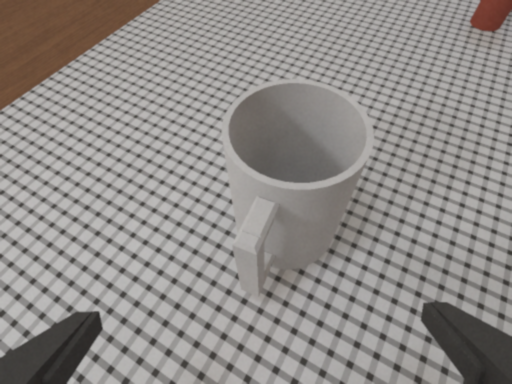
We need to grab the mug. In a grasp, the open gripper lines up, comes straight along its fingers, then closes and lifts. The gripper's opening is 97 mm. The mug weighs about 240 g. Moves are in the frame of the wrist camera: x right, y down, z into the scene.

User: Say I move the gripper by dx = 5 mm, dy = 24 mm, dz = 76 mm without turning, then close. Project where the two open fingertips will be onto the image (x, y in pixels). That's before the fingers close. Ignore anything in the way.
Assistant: (179, 305) and (356, 301)

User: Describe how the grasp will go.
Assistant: The fingers miss it, and close on air.
